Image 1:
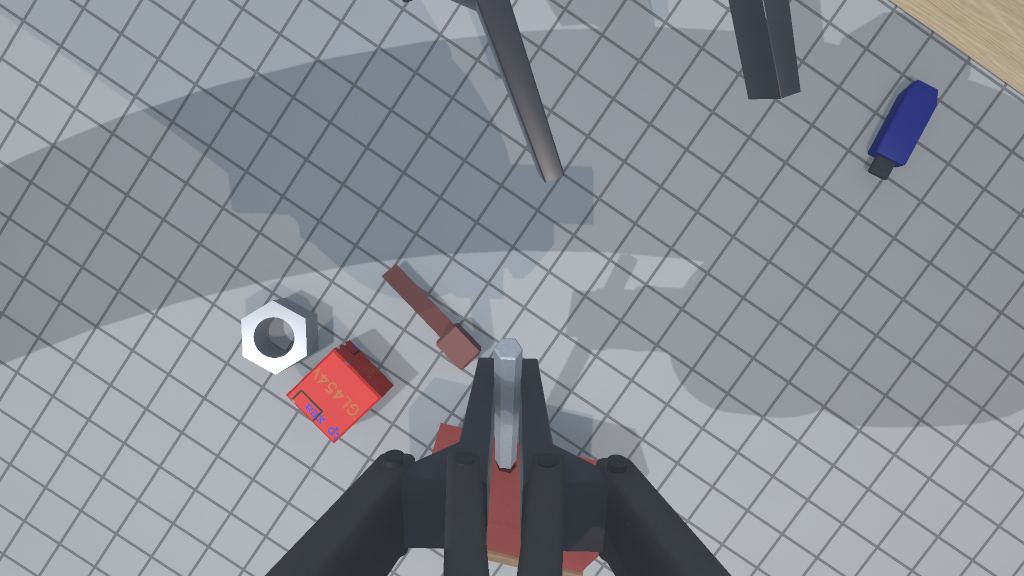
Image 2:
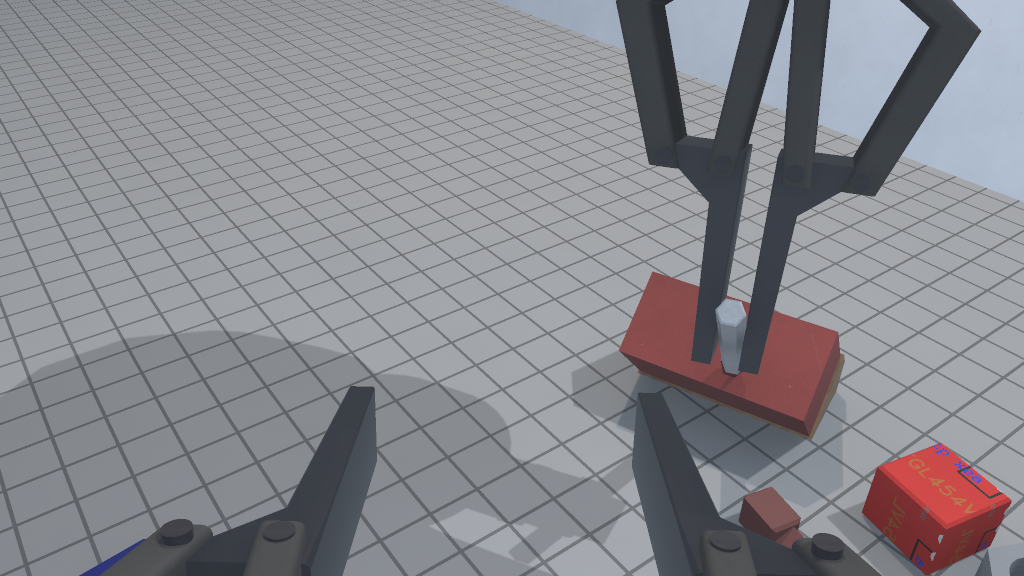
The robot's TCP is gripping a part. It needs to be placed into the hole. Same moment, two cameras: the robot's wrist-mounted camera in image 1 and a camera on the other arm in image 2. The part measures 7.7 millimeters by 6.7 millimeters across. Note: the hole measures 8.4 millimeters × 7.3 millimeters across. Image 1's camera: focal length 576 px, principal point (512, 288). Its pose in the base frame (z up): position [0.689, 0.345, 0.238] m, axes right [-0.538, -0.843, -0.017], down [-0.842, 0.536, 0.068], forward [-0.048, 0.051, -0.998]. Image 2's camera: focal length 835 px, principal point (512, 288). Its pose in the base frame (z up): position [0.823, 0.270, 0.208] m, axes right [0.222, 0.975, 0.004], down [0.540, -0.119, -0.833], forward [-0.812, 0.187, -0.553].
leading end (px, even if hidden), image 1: (505, 459)
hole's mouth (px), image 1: (506, 462)
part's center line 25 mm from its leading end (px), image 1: (506, 429)
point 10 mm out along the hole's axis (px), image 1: (510, 452)
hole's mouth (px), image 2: (732, 365)
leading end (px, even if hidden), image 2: (733, 363)
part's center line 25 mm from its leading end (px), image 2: (732, 349)
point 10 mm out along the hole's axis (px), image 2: (728, 358)
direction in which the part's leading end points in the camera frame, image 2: [0.26, 0.26, 0.93]
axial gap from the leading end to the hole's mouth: 2.8 mm
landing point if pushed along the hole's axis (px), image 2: (734, 365)
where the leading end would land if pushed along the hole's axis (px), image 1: (504, 462)

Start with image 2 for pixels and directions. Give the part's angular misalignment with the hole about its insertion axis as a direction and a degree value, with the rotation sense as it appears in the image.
anticlockwise 10 deg

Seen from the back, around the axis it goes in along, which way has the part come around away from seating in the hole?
Counterclockwise

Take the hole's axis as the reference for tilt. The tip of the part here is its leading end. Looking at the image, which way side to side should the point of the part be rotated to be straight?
Right

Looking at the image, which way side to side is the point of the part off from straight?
Left

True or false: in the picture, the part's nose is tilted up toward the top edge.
True

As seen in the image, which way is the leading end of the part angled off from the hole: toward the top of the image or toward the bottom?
top

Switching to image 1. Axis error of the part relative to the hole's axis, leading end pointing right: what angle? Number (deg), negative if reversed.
+7

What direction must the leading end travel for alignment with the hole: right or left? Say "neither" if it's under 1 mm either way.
neither

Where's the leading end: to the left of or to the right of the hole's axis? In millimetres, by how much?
0.6 mm left
